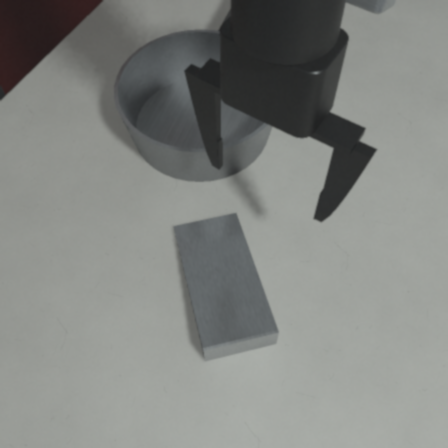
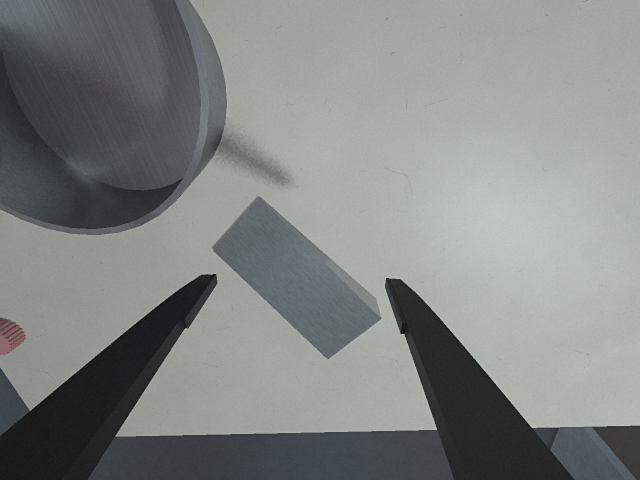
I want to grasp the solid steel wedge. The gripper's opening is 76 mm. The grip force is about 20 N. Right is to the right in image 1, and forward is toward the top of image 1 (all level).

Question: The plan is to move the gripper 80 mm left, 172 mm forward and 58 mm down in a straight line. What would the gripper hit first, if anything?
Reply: The pan
